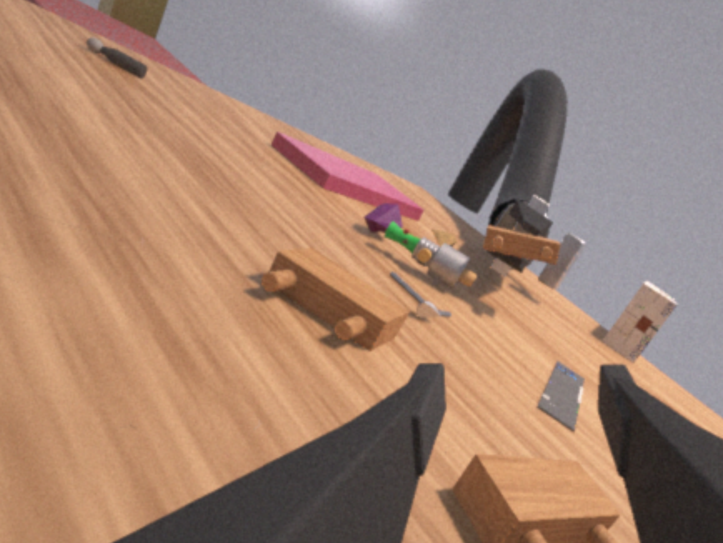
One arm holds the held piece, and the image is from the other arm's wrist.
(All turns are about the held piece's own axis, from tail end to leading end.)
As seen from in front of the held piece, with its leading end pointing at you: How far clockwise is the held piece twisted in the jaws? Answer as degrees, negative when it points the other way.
-19
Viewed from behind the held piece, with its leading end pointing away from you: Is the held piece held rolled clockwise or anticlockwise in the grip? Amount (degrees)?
clockwise, 19°
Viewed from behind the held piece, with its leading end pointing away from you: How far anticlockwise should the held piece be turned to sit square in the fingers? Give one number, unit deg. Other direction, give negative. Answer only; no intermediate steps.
19
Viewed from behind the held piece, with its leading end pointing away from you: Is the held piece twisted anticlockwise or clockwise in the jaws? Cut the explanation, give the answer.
clockwise
